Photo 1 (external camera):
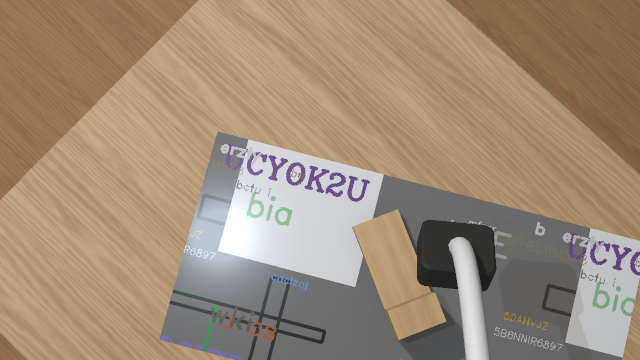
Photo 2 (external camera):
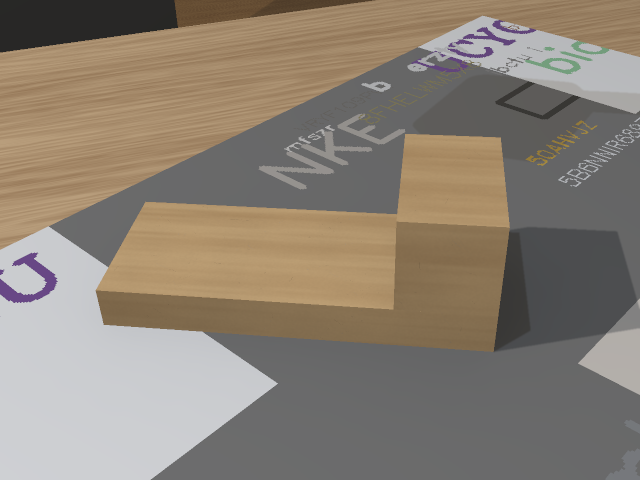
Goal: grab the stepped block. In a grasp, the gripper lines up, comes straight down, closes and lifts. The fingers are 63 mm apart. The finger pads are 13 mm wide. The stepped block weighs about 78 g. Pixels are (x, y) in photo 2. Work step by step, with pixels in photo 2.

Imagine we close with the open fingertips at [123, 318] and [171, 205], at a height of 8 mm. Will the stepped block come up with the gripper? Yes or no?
Way in: clear.
The fingers overlap it by 6 mm from their tips.
Width at the pads: 50 mm
Once gripped, the pads press on it head-on.
Weight: about 78 g
Center of mass: [353, 253], 68 mm horizontally from the middle of where it's gripped
The pads can hold that.
Answer: Yes
